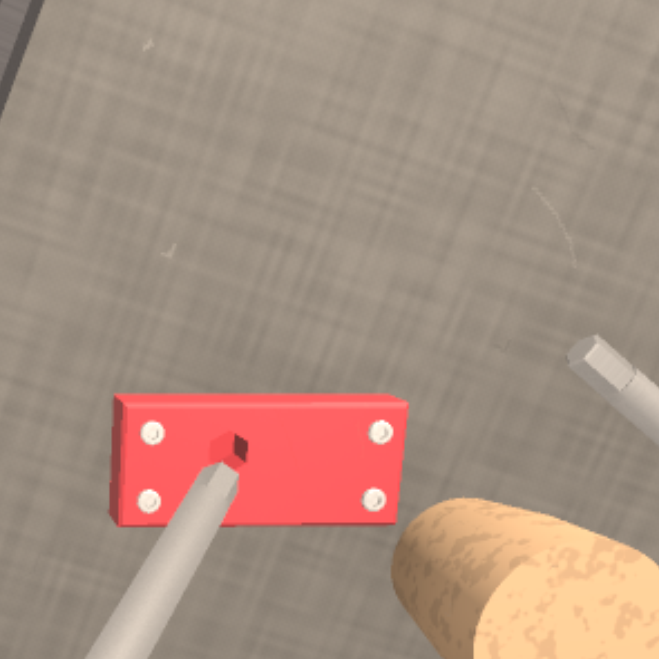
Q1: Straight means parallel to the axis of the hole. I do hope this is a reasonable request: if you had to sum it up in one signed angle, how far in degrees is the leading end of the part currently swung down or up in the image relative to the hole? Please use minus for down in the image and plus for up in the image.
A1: +15°
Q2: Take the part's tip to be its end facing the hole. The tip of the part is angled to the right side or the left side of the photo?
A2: It is angled to the right side.
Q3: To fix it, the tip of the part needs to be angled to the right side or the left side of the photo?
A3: It needs to be angled to the left side.
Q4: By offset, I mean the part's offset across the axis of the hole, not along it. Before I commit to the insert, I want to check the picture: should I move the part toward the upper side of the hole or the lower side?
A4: Move it toward the upper side in the picture.
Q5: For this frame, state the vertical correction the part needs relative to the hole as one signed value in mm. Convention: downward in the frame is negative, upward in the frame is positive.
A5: +3 mm
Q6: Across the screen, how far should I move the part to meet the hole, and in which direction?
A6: 3 mm to the right
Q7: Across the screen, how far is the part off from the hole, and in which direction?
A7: 3 mm to the left
